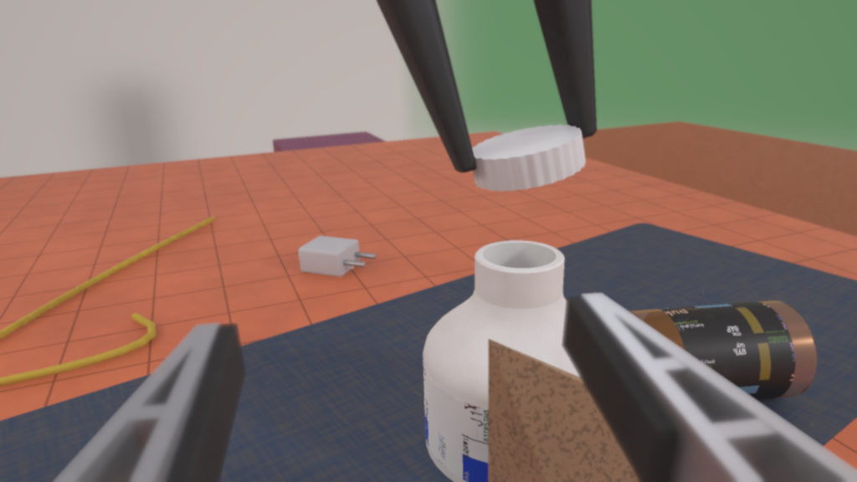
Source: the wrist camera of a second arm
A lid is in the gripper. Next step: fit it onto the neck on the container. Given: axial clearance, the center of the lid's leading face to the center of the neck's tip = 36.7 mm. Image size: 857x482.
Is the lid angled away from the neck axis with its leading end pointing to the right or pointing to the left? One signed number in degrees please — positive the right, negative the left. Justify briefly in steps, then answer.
Leading end at (529, 171)
10 mm back along its center line: (524, 147)
If it were straight, that would be at (530, 146)
The difference has a component of 5.1 px to the left
At about 2.58 px/mm, that's 5.1 / 2.58 = 2.0 mm
Its top leans asin(2.0 / 10) = 12° that way, so its leading end points to the right
=> 12
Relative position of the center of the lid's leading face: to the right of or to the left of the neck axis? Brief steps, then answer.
Leading end at (529, 171), neck at (519, 254)
Gap along the axis ≈ 36.7 mm
Pushed straight on, it lands at (526, 257)
Its miss has a component of 7.4 px to the right
Scale that way ≈ 2.4 px/mm
Offset = 7.4 / 2.4 = 3.1 mm
=> Right
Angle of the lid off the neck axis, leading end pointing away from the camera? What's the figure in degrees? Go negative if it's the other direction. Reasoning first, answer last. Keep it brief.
Leading end at (529, 171)
10 mm back along its center line: (524, 147)
If it were straight, that would be at (530, 146)
The difference has a component of 0.3 px nearer to the camera
At about 0.47 px/mm, that's 0.3 / 0.47 = 0.6 mm
Its top leans asin(0.6 / 10) = 3° that way, so its leading end points further from the camera
=> 3
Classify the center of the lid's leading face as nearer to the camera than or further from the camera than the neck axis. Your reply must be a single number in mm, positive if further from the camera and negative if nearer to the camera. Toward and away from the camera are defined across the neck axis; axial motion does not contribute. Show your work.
Leading end at (529, 171), neck at (519, 254)
Gap along the axis ≈ 36.7 mm
Pushed straight on, it lands at (526, 257)
Its miss has a component of 2.6 px nearer to the camera
Scale that way ≈ 0.84 px/mm
Offset = 2.6 / 0.84 = 3.1 mm
=> -3.1
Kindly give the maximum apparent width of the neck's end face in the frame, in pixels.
86
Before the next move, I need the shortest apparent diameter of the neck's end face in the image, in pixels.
30
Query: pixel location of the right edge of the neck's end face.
(562, 256)
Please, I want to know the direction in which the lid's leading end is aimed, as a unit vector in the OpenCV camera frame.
[0.23, 0.91, 0.35]
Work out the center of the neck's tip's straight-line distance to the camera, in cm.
25.6 cm
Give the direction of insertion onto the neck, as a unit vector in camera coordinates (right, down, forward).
[0.03, 0.94, 0.33]
